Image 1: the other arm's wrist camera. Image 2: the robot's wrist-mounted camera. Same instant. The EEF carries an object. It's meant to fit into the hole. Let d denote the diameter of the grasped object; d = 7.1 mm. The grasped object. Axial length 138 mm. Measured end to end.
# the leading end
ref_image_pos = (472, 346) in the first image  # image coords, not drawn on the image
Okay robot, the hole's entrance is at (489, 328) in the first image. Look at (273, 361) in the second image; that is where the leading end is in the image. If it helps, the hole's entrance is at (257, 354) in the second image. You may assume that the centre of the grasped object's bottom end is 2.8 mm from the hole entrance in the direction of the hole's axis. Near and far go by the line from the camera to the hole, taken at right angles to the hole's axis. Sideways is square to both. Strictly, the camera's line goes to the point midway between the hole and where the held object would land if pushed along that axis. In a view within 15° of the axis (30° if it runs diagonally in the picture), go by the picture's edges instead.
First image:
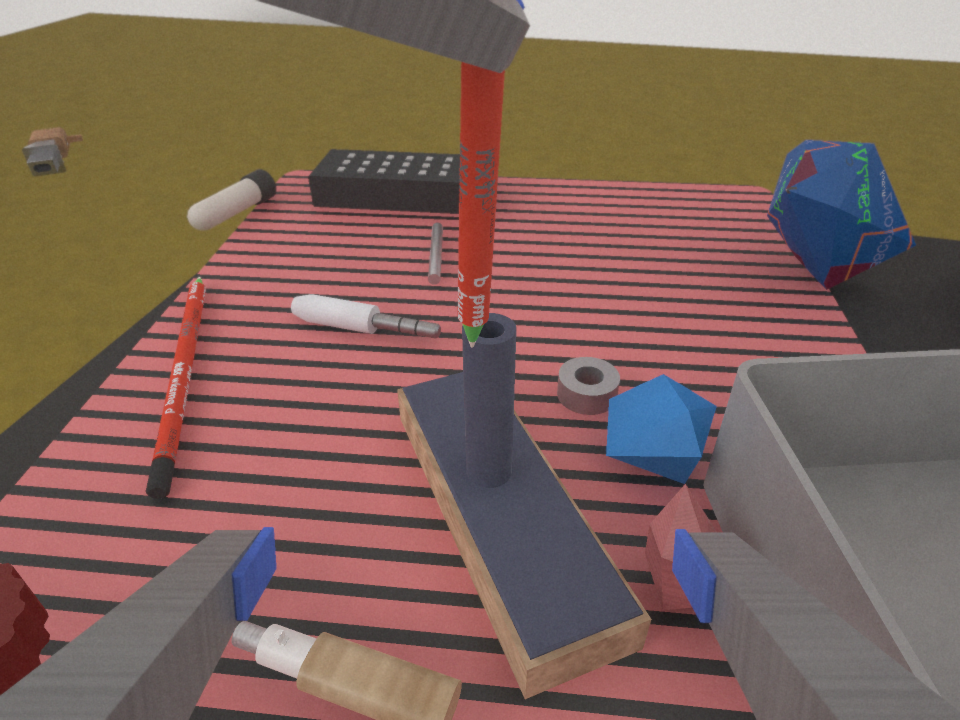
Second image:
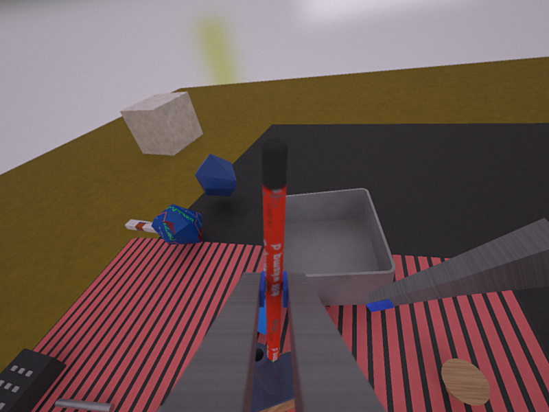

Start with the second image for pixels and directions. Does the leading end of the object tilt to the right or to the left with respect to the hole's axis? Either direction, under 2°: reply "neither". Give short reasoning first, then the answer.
Leading end at (273, 361)
50 mm back along its center line: (273, 316)
If it were straight, that would be at (254, 319)
The difference has a component of 18.3 px to the right
At about 2.18 px/mm, that's 18.3 / 2.18 = 8.4 mm
Its back end leans asin(8.4 / 50) = 10° that way, so its leading end points to the left
Final answer: Left
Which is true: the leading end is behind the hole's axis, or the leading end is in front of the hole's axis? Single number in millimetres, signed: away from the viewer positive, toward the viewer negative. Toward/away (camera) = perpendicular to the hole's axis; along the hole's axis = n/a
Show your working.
The second image: leading end at (273, 361), hole at (257, 354)
The first image: leading end at (472, 346), hole at (489, 328)
Let g be the gap along the axis, d the offset away from the second image's camera, and s the offset to the right in the second image
s ≈ 6.5 mm
In the second image it looks -8.3 mm out along the axis: 0.42 g + 0.91 d - 0.04 s = -8.3
In the first image it looks -4.3 mm out along the axis: 0.82 g + 0.35 d - 0.46 s = -4.3
Solving: g = 2.7 mm, d = -10.1 mm
Final answer: -10.1
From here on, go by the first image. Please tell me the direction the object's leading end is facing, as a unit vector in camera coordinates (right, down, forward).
[-0.04, 0.66, 0.75]
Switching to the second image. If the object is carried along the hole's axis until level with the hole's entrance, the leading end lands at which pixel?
(274, 363)
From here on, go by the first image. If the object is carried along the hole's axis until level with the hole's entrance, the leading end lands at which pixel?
(472, 355)
